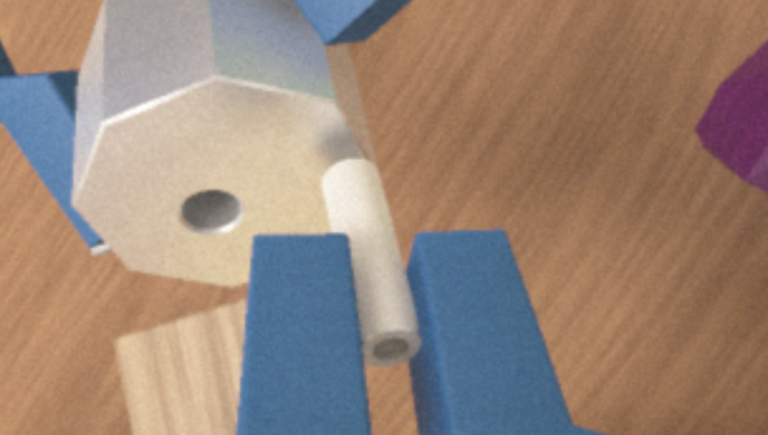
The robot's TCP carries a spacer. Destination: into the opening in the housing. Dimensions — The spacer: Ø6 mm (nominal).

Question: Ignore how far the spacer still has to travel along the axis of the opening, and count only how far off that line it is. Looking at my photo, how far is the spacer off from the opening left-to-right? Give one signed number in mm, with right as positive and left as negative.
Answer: +15 mm

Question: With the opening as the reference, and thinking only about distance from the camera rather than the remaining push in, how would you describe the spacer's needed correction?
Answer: Further from the camera

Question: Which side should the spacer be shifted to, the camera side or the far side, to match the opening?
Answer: The far side, 5 mm.

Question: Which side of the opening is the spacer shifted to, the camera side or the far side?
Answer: The camera side, 5 mm.
